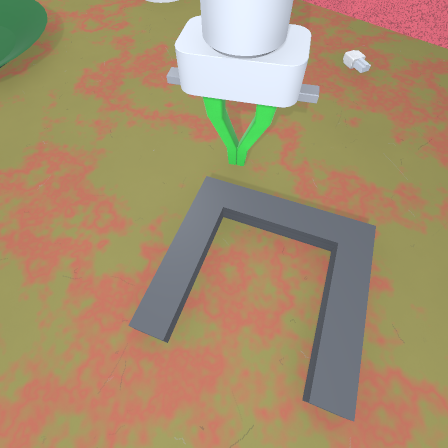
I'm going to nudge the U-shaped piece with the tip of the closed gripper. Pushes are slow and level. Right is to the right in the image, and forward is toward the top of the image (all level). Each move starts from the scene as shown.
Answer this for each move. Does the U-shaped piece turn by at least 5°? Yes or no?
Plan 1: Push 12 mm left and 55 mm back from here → Yes
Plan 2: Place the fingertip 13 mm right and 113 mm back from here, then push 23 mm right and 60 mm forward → No
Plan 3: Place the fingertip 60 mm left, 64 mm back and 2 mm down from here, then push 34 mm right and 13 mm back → No
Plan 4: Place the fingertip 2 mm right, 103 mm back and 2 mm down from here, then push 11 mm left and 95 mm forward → Yes
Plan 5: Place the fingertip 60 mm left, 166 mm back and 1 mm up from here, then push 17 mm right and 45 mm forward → Yes
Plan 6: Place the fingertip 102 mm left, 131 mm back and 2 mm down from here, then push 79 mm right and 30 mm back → Yes
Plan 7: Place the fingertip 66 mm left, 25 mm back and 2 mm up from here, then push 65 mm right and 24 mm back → Yes
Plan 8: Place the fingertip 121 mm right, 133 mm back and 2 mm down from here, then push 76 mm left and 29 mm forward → No
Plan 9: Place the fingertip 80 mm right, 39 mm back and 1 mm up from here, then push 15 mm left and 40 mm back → Yes
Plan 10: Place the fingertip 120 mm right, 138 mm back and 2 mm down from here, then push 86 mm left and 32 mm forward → No
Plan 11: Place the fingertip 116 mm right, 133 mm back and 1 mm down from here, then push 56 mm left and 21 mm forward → No
